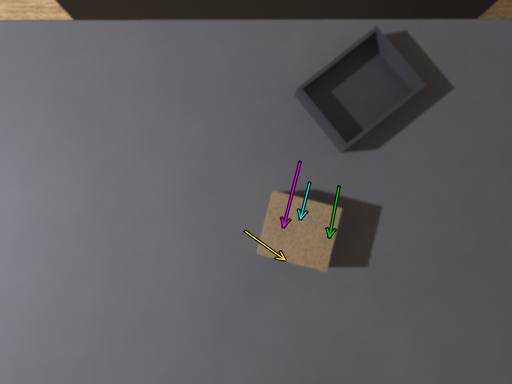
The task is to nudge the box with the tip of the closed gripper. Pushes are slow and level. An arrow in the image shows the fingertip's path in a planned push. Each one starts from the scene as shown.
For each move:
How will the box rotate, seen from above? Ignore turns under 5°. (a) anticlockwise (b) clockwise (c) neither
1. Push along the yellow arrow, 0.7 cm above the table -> a
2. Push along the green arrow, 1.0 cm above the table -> b
